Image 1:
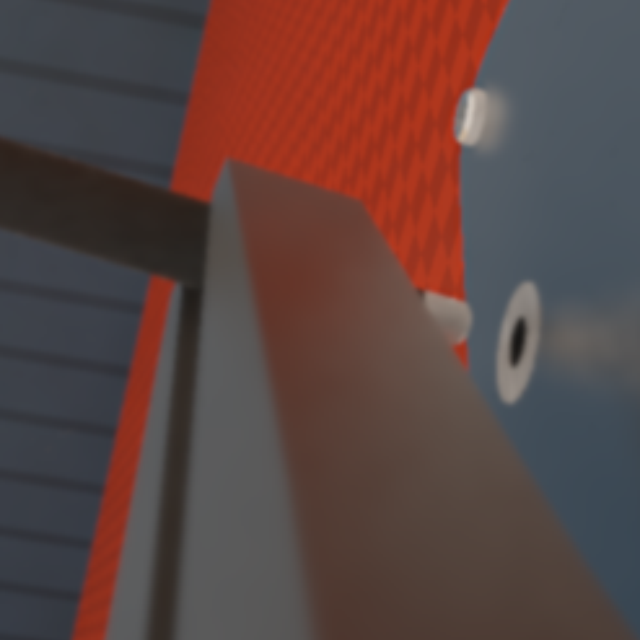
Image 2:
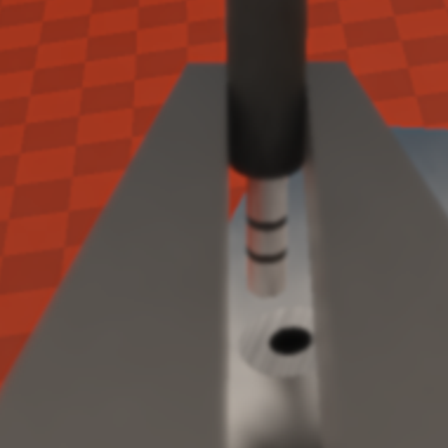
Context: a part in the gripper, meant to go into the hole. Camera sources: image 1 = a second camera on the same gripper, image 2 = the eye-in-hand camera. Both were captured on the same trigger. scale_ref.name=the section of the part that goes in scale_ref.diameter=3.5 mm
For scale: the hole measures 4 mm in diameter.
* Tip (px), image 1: [465, 326]
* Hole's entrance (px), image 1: [518, 342]
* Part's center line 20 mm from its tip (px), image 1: [223, 251]
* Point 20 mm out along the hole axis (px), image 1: [260, 297]
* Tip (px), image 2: [266, 290]
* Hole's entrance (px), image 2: [290, 341]
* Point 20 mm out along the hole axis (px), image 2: [259, 154]
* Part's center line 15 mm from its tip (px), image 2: [266, 149]
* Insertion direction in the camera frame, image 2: [0.15, 0.83, 0.54]
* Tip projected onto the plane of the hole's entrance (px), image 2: [271, 317]
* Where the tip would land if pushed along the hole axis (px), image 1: [504, 333]
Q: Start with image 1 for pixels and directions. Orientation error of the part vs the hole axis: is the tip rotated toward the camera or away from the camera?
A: Away
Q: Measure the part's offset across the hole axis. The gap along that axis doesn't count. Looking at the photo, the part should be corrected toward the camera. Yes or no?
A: Yes
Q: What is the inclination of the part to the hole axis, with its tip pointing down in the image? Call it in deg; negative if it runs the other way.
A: 7
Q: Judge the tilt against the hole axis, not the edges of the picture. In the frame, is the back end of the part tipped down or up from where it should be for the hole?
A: up
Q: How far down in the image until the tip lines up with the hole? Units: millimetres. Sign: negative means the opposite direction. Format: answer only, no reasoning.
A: 0.5
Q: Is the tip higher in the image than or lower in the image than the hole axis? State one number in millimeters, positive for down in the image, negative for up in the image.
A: -0.5
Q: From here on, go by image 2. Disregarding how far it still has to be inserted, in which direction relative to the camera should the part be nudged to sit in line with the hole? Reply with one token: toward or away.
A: toward
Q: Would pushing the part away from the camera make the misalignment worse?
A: Yes
